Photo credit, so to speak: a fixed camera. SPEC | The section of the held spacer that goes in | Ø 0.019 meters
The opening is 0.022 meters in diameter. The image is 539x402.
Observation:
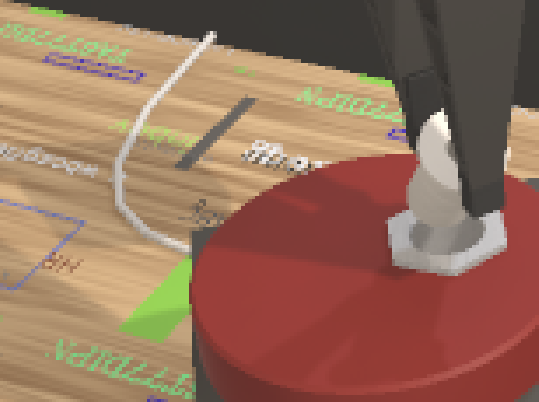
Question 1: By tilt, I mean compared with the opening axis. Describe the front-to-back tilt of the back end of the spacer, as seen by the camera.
Leaning toward the camera

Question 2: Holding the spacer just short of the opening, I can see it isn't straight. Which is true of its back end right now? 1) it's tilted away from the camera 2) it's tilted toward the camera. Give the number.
2

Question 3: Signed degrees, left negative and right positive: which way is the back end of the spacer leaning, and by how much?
+15°

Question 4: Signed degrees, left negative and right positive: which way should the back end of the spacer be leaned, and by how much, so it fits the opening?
-15°
